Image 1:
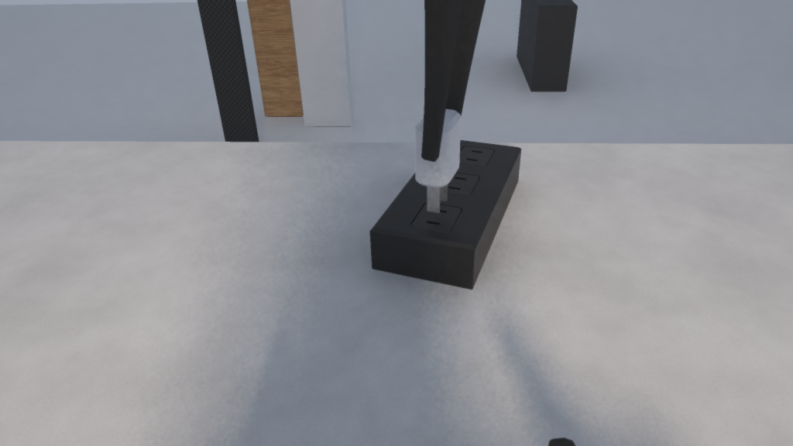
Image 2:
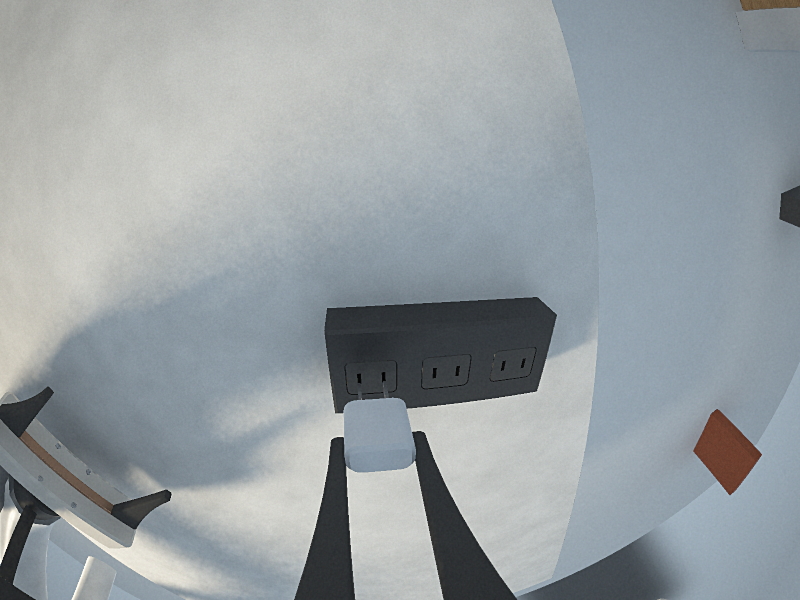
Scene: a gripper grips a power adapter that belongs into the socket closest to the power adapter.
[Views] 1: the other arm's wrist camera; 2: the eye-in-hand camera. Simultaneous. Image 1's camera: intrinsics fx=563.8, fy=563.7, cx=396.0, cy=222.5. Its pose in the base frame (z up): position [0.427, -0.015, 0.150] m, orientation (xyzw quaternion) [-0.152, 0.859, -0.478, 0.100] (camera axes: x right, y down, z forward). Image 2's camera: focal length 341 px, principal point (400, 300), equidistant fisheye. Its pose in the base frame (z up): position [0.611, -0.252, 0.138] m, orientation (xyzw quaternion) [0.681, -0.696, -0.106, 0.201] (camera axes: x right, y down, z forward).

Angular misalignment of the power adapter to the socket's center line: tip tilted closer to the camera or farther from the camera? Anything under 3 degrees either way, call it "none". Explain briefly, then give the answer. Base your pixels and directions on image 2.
Tip at (372, 386)
30 mm back along its center line: (377, 429)
If it were straight, that would be at (376, 429)
The difference has a component of 0.0 px farther from the camera
At about 1.55 px/mm, that's 0.0 / 1.55 = 0.0 mm
Its tail end leans asin(0.0 / 30) = 0° that way
=> none
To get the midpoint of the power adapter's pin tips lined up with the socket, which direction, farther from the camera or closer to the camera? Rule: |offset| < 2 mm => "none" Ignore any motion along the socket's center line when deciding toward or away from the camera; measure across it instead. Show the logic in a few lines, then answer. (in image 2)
Image 2: tip at (372, 386), socket at (371, 378)
Image 1: tip at (437, 206), socket at (436, 216)
Let g be the gap along the axis, d the offset away from image 2's camera, and s the offset to the right in image 2
s ≈ -0.2 mm
In image 2 it looks 4.2 mm out along the axis: 0.62 g + 0.79 d = 4.2
In image 1 it looks 5.5 mm out along the axis: 0.86 g - 0.13 d + 0.5 s = 5.5
Solving: g = 6.5 mm, d = 0.2 mm
=> none
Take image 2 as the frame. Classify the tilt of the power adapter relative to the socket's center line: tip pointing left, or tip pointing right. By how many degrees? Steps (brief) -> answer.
Tip at (372, 386)
30 mm back along its center line: (377, 429)
If it were straight, that would be at (376, 429)
The difference has a component of 0.2 px right
At about 2.31 px/mm, that's 0.2 / 2.31 = 0.1 mm
Its tail end leans asin(0.1 / 30) = 0° that way
=> 0 degrees
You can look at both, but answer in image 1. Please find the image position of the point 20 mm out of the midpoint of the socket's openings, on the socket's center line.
(437, 182)
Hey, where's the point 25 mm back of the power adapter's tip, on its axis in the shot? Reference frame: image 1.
(437, 162)
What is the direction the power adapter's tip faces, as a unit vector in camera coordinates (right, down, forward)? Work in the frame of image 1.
[0.03, 0.85, 0.52]
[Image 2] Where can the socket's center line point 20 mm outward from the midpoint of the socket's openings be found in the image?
(374, 404)
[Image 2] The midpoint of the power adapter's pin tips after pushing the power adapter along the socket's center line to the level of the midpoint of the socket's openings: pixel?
(371, 378)
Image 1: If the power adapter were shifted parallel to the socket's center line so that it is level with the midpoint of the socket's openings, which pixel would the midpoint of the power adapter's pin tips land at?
(437, 217)
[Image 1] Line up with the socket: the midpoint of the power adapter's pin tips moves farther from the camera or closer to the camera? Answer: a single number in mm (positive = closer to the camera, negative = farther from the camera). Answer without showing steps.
-0.2
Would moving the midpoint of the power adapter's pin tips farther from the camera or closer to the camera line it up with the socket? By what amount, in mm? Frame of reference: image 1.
Farther, 0.2 mm
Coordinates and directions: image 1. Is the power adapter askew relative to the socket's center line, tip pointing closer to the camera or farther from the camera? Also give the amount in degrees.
0 degrees
